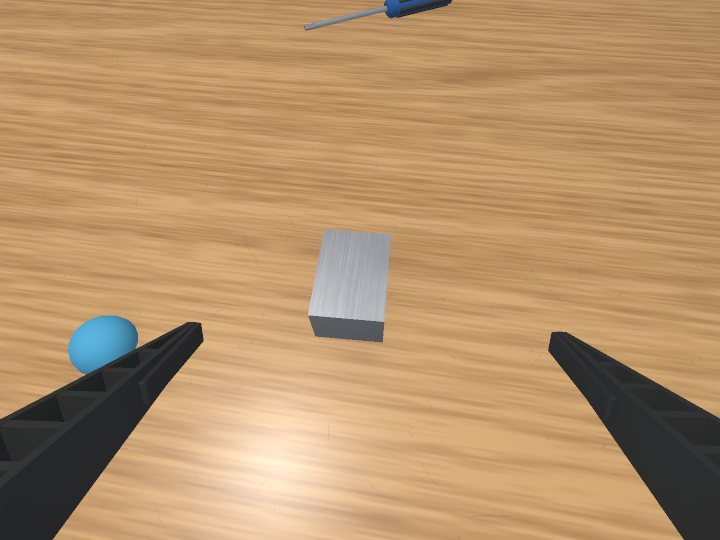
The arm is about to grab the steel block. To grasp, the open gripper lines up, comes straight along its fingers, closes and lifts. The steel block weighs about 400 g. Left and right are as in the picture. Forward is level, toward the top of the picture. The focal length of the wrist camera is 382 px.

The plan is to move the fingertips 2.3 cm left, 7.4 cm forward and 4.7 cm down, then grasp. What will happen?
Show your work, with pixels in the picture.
Open fingertips: (222, 233) and (430, 236)
Their height above the table: 3.2 cm
Way in: clear.
Between the pads: nothing. They close 0.2 cm to the side of it.
Answer: The fingers miss it, and close on air.

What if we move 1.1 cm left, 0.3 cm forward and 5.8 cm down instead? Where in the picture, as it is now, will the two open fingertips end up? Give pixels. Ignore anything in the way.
(228, 373) and (470, 380)

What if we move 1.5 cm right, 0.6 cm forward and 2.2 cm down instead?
(267, 338) and (562, 346)

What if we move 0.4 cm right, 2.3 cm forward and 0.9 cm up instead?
(218, 256) and (554, 262)

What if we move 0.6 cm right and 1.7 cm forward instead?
(231, 286) and (555, 293)

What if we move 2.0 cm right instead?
(264, 331) and (614, 340)

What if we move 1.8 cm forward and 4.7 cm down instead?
(250, 331) and (495, 338)

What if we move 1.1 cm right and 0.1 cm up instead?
(235, 330) and (585, 339)
